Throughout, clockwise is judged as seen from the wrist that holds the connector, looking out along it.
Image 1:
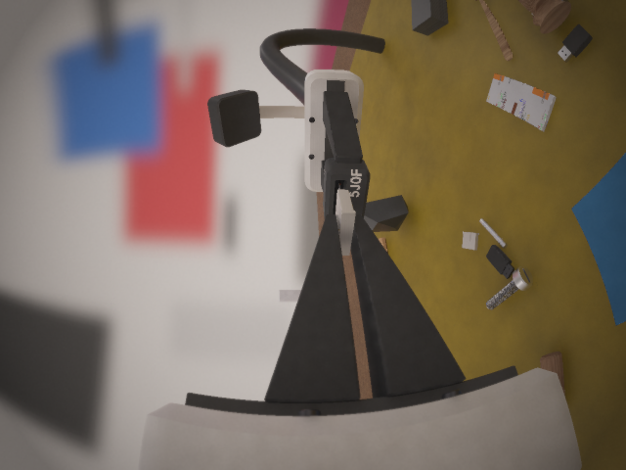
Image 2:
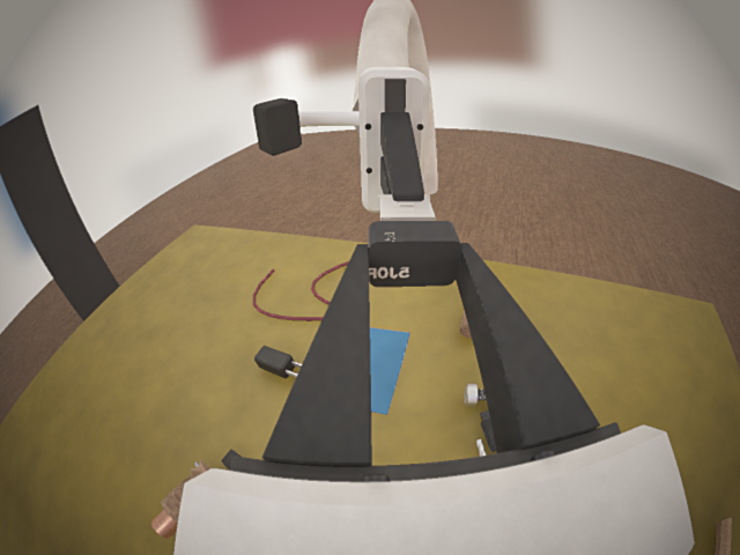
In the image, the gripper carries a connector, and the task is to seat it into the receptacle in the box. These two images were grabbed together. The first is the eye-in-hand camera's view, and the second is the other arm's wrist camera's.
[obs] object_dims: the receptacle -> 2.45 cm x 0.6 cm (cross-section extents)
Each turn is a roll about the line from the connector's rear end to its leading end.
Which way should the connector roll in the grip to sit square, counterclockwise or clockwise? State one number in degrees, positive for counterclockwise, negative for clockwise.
0
